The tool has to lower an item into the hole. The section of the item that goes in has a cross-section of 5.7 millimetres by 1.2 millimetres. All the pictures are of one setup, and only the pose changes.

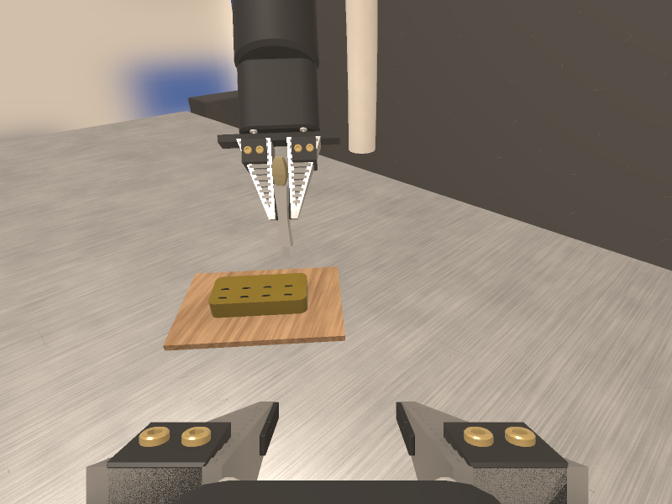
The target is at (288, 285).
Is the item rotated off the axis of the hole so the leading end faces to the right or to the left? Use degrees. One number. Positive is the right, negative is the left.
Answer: -1
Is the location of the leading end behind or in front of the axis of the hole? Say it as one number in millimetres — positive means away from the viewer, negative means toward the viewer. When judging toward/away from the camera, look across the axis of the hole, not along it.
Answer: 7.2
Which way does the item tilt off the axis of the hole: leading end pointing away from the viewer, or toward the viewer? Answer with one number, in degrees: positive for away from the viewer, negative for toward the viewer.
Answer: -3

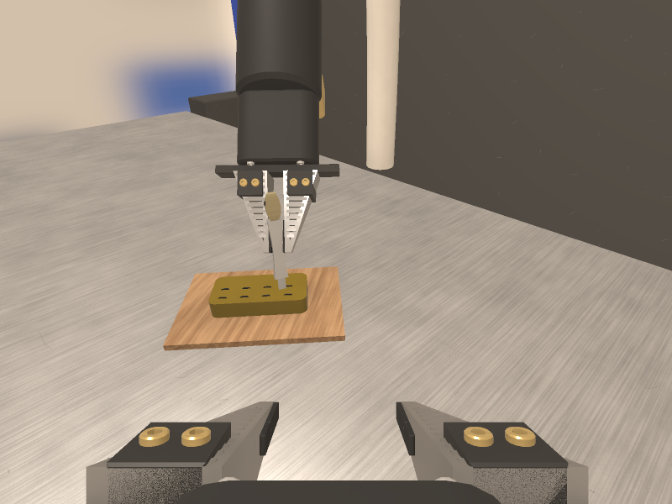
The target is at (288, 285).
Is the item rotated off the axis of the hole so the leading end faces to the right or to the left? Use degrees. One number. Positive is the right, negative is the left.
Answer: 0
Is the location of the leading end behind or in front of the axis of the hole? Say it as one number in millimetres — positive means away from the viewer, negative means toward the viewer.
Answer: -5.7
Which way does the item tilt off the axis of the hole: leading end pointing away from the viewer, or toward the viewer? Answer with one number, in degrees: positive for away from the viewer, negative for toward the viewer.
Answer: 0

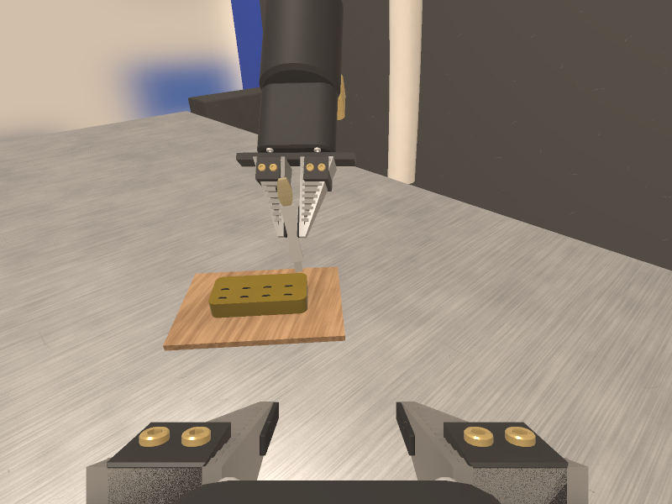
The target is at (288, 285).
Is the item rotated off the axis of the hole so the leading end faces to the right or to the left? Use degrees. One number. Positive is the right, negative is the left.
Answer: 4
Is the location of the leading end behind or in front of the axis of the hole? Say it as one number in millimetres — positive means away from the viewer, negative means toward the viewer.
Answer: 3.5
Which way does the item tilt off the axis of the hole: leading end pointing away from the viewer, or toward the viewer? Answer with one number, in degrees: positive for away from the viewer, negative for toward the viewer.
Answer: 3

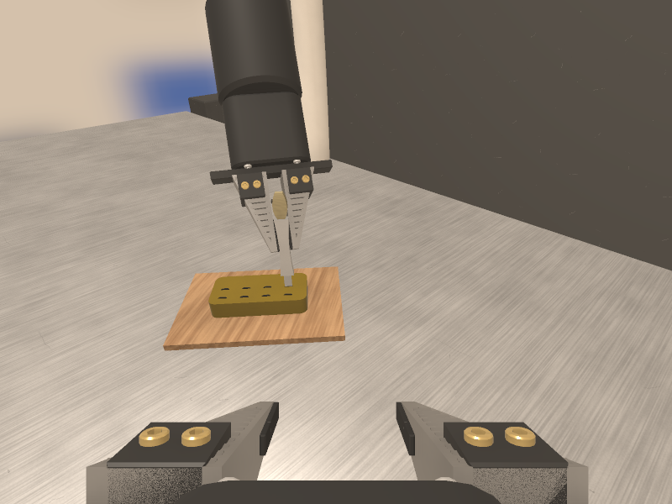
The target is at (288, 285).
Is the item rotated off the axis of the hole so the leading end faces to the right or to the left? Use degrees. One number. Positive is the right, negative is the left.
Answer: 0
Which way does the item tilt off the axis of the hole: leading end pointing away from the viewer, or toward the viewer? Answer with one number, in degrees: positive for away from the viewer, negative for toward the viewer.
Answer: 0

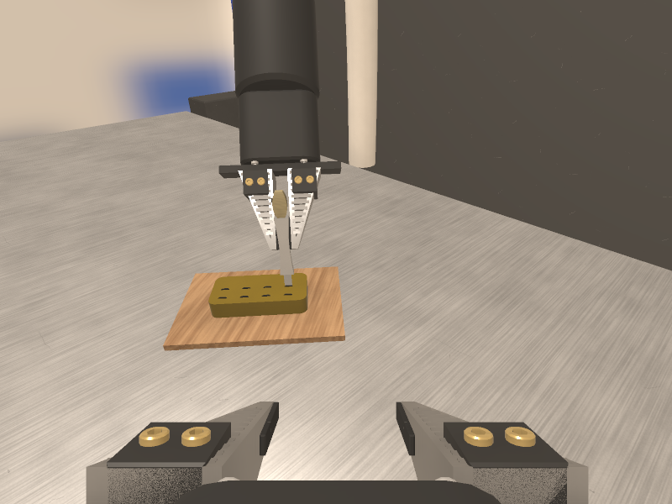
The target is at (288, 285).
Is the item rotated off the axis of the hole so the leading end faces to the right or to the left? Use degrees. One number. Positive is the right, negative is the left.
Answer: 0
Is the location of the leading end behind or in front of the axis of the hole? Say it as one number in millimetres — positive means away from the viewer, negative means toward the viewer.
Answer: 0.0
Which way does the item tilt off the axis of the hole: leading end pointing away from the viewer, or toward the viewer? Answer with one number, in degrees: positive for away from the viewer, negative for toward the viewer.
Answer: 0

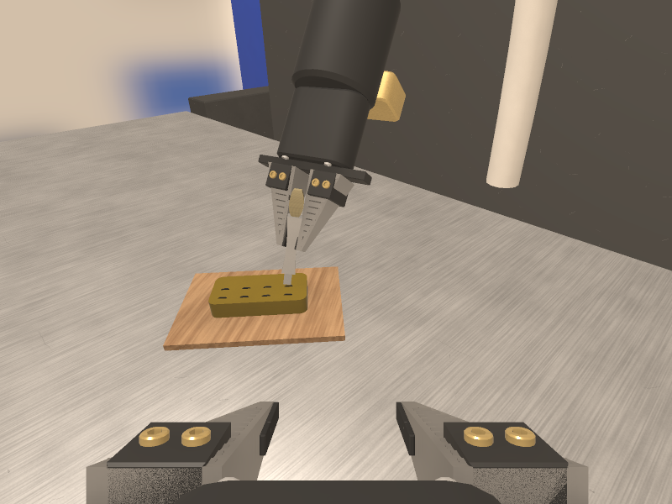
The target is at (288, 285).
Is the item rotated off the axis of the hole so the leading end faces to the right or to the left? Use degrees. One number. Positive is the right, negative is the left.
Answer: -10
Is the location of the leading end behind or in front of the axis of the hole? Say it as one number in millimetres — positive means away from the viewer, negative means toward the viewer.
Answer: -2.6

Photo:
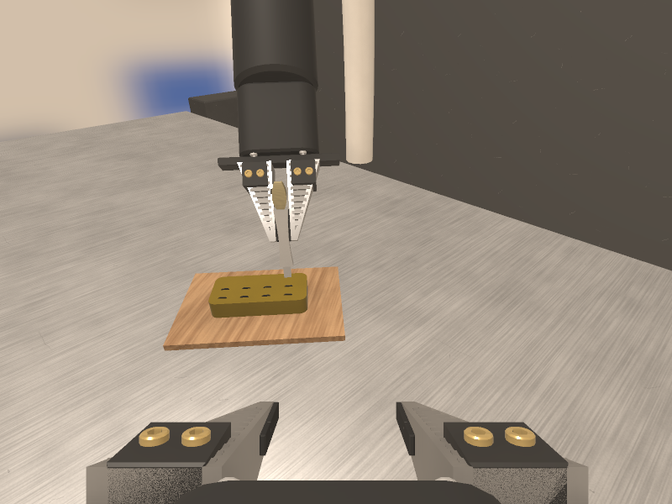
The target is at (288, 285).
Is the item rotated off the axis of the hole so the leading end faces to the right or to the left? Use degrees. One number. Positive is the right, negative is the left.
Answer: 0
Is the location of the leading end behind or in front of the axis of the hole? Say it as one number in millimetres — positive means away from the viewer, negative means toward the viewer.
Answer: 3.4
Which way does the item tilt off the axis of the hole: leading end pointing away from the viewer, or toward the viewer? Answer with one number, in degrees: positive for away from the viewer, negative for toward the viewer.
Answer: 0

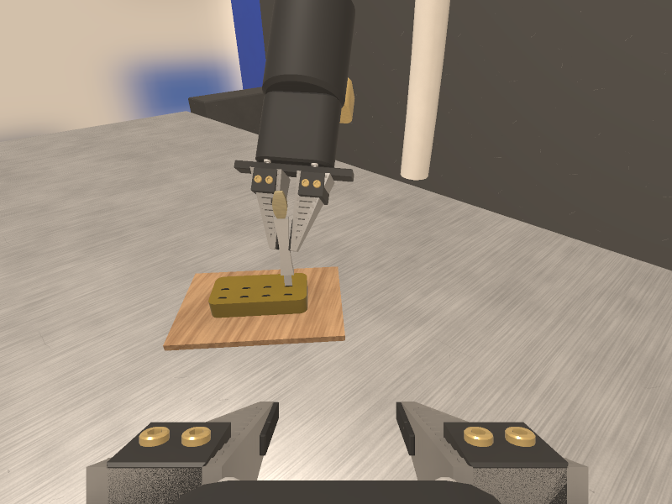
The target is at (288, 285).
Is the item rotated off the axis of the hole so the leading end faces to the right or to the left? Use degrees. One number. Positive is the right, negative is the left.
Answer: 0
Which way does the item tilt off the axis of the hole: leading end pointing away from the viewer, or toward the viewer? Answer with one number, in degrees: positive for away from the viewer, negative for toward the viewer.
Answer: 0
